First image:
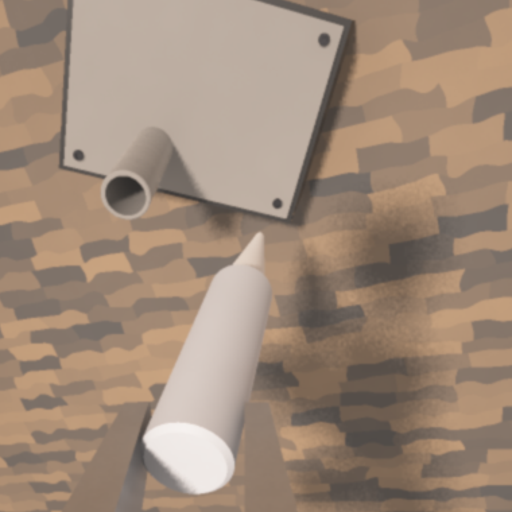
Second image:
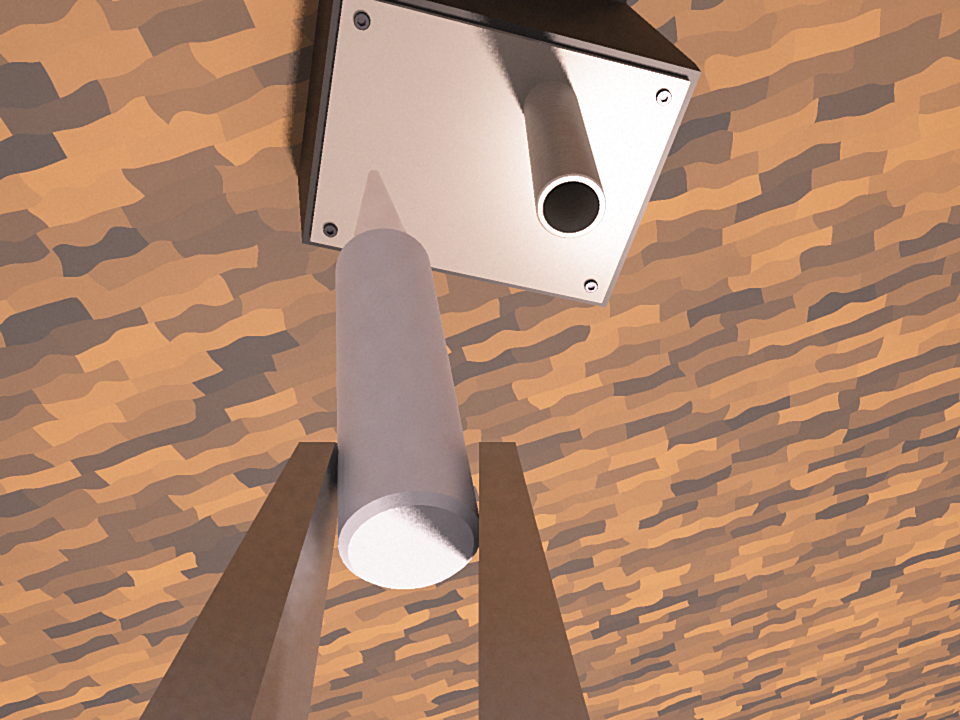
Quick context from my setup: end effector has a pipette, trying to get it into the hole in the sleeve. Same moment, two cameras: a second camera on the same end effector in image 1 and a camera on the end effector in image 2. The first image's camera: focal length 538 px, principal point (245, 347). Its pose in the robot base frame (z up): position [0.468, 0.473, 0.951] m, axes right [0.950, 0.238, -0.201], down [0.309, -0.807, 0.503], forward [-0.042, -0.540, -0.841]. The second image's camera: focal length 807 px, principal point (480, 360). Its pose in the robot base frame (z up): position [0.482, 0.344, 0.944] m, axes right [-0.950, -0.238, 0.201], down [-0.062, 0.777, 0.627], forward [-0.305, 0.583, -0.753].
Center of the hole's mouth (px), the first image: (125, 196)
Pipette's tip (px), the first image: (259, 236)
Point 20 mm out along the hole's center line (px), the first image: (111, 219)
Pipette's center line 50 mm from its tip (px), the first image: (232, 319)
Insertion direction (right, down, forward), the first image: [0.00, -0.56, 0.83]
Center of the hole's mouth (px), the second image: (571, 207)
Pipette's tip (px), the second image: (373, 175)
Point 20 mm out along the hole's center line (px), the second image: (580, 254)
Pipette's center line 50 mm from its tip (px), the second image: (388, 314)
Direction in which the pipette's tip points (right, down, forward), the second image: [-0.15, -0.60, 0.79]
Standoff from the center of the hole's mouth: 0.006 m
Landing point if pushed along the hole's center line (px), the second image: (377, 162)
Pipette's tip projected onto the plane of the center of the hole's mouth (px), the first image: (259, 228)
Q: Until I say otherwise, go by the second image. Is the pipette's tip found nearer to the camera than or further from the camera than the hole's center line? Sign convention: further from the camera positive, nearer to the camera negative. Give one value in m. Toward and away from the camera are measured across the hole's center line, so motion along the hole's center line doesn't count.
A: -0.010
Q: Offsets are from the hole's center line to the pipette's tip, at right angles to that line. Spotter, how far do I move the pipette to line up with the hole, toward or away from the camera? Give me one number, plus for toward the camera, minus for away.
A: -10 mm
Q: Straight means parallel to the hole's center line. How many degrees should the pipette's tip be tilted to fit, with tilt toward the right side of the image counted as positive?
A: 8°
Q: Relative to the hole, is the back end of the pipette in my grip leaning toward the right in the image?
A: Yes
